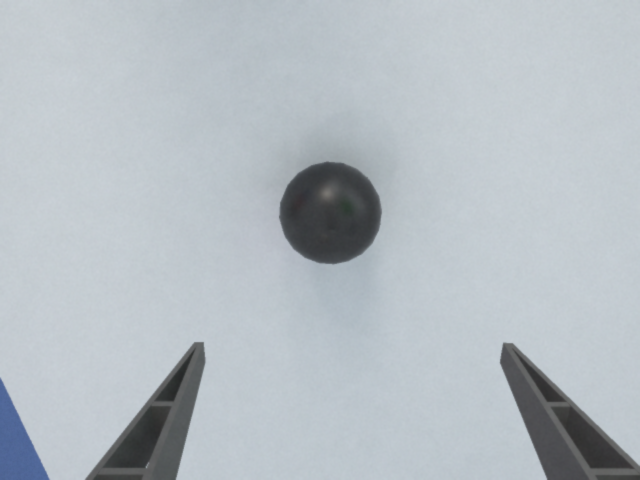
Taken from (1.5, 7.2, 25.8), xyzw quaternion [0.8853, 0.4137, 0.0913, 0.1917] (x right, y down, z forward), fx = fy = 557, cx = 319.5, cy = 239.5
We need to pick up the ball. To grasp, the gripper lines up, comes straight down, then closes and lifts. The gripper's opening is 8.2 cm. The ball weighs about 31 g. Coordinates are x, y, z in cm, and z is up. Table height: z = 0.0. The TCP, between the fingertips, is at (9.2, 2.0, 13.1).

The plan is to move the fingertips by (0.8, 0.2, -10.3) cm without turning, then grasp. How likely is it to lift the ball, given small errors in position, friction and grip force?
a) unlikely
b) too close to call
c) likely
c

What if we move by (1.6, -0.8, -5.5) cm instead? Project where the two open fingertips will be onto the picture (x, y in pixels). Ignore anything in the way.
(246, 304) and (462, 304)
